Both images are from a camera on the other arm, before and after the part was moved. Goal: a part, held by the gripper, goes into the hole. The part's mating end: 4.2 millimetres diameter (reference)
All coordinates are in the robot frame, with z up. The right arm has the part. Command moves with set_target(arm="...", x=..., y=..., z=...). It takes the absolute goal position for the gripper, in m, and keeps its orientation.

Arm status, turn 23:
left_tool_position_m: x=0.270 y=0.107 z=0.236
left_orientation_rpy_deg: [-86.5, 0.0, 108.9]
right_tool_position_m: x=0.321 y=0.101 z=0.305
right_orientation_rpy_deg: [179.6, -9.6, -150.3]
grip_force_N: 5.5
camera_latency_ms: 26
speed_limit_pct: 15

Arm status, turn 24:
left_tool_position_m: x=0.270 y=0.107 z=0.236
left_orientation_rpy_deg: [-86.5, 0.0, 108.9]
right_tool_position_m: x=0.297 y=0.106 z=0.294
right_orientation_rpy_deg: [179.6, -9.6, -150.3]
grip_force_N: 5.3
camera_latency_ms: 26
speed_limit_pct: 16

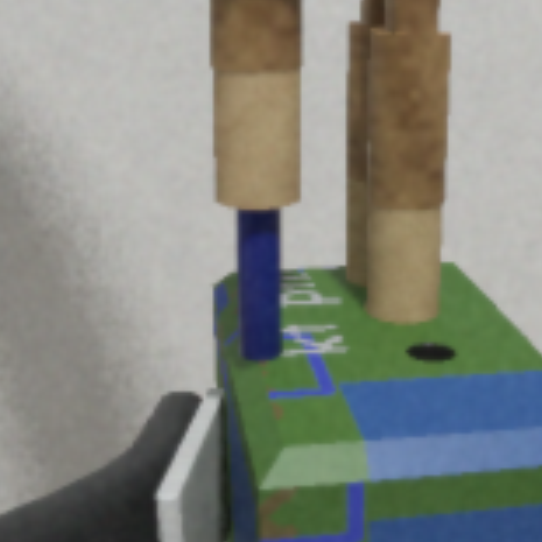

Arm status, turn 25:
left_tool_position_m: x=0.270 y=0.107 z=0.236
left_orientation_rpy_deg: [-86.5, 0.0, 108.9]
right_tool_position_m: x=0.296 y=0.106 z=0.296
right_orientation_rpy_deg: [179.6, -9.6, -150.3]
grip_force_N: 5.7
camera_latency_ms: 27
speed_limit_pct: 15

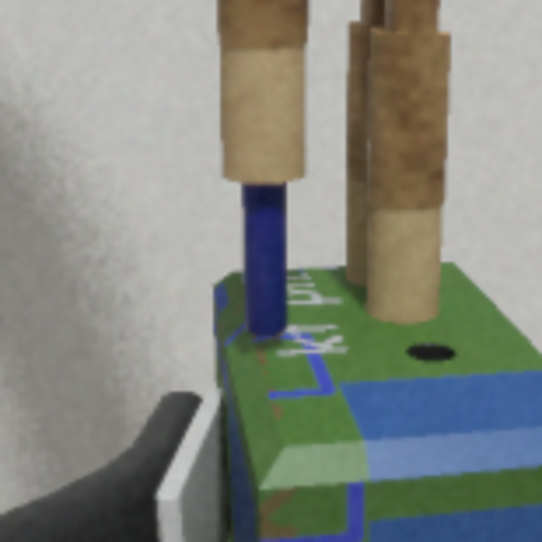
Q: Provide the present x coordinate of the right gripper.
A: 0.296 m
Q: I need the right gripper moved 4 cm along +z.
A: set_target(arm="right", x=0.296, y=0.106, z=0.336)
